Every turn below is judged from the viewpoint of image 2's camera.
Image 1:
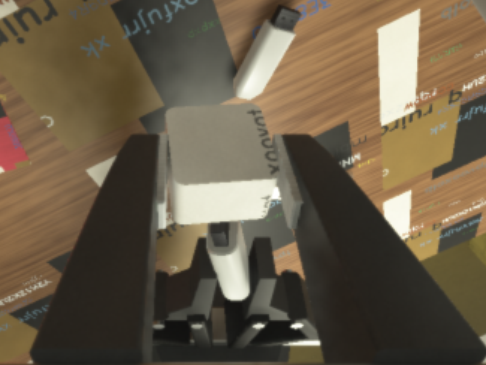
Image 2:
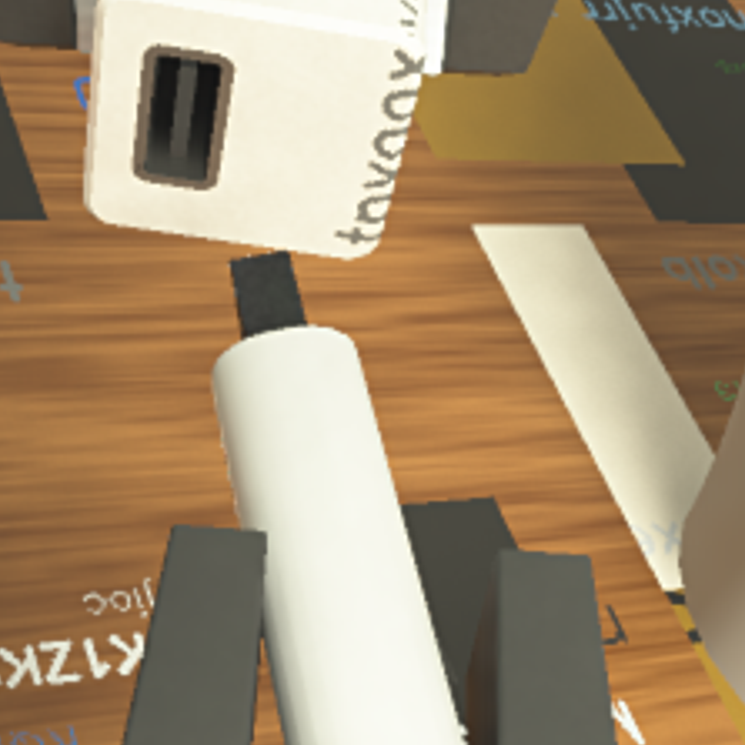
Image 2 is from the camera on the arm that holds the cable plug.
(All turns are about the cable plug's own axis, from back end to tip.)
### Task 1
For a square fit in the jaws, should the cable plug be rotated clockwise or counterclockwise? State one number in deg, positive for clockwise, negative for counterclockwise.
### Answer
7.3
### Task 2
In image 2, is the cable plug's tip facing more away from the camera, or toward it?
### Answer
away
